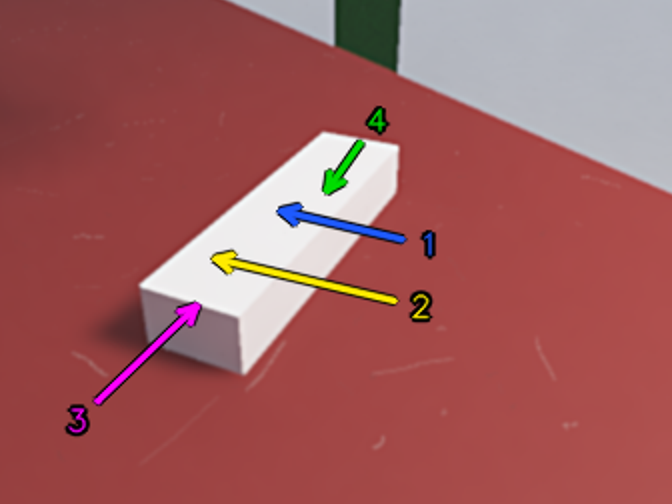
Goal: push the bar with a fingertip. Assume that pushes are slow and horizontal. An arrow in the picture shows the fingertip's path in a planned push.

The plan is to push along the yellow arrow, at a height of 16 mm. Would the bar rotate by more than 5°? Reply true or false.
true
